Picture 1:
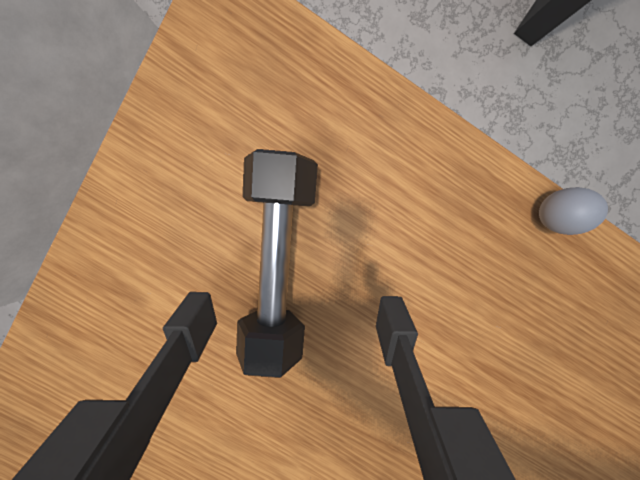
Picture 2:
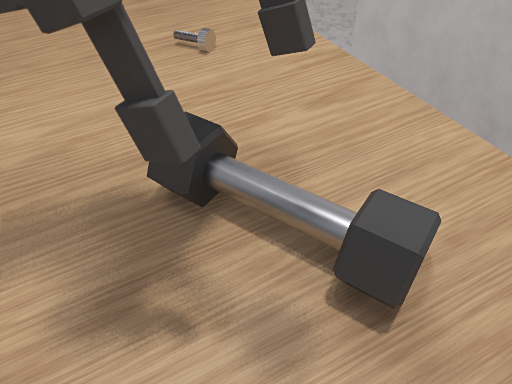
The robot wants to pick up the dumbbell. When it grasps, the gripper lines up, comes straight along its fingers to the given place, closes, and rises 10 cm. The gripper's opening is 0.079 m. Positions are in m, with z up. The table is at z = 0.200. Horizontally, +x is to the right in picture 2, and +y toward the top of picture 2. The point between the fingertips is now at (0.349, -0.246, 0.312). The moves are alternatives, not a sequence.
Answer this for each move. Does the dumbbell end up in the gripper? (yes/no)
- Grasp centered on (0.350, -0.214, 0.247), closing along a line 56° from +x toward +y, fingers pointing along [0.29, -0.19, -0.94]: no
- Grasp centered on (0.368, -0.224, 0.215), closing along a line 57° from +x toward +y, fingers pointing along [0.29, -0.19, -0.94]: yes
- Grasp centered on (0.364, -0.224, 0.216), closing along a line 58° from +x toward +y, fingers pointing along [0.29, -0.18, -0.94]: yes
